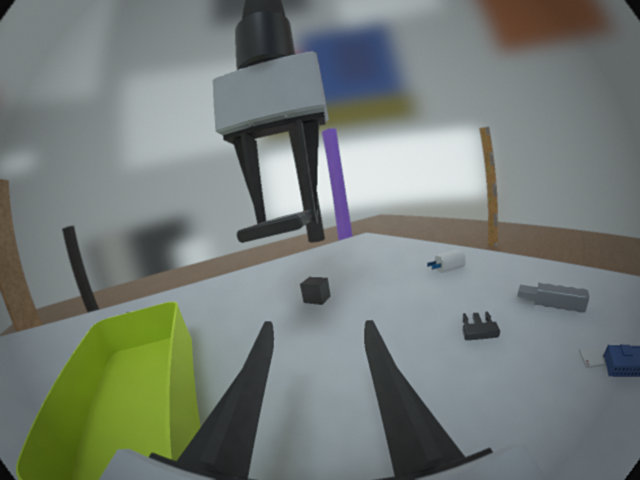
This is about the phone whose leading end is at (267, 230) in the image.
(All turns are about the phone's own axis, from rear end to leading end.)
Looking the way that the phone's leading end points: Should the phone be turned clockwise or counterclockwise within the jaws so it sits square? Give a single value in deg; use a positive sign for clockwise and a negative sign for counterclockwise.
-5
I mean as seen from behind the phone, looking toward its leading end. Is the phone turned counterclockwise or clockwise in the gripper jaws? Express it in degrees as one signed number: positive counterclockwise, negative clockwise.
-5
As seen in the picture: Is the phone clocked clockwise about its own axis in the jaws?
no
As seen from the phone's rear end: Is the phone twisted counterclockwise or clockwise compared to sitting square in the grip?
clockwise
